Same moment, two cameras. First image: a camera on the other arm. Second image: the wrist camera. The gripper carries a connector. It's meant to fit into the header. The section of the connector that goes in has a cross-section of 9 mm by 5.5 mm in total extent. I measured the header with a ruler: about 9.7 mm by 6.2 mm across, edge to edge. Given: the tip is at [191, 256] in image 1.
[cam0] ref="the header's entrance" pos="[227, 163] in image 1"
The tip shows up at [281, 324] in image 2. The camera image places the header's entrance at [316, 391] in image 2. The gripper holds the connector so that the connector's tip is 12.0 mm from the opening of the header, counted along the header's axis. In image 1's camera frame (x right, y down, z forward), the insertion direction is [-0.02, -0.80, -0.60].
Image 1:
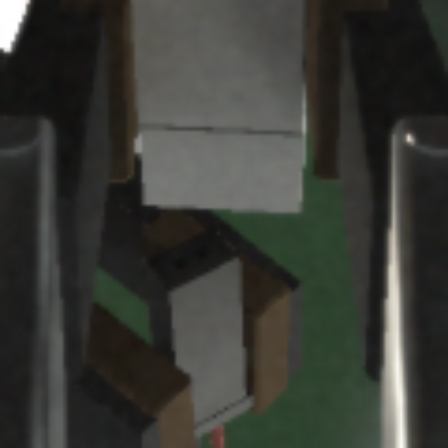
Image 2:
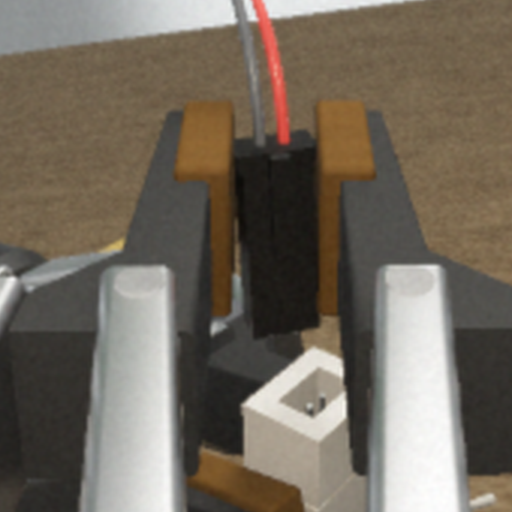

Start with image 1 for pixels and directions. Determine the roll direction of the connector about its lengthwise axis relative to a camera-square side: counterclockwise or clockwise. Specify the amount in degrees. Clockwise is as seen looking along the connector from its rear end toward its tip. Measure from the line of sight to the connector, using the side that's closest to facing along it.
29 degrees clockwise
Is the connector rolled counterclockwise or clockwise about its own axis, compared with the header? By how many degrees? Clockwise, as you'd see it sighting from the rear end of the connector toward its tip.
38 degrees clockwise
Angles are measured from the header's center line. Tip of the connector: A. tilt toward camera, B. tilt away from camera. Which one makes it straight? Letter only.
A
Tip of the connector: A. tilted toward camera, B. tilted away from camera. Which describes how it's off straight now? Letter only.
B
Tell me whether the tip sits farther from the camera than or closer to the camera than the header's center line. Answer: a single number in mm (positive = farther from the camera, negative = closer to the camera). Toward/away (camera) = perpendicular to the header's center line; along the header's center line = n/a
-2
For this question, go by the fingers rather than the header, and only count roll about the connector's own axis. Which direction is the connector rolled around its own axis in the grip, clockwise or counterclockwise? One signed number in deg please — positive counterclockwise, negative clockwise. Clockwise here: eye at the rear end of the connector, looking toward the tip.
15
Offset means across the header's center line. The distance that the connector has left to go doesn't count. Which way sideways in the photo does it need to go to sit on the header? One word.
right
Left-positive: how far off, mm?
4 mm
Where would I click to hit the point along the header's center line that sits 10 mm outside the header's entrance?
[229, 225]
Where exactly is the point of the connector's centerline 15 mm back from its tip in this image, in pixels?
[197, 348]
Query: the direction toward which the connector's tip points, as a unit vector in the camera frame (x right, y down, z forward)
[-0.04, -0.84, -0.54]
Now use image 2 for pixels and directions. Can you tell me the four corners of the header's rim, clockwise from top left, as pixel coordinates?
[276, 401], [318, 366], [354, 382], [313, 418]
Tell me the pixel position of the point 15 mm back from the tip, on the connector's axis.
[276, 222]
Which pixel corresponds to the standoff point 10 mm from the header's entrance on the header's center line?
[316, 331]
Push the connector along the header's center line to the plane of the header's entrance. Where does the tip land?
[281, 398]
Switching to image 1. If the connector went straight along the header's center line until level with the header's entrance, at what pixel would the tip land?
[187, 182]
